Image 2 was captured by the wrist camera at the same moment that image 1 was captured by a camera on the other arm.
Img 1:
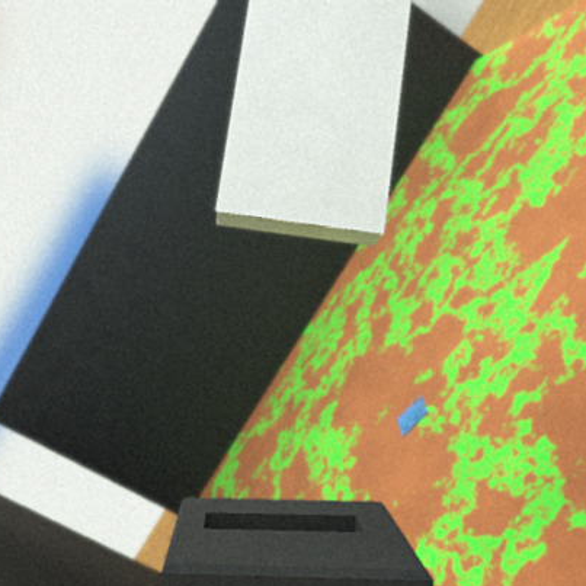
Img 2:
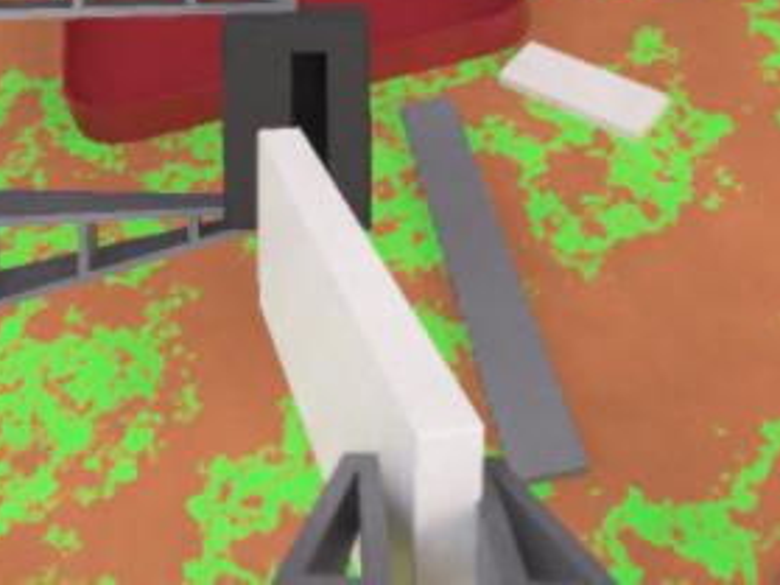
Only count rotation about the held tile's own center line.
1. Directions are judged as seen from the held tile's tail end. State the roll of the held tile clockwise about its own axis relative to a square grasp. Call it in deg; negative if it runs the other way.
1

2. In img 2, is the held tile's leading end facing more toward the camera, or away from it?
away
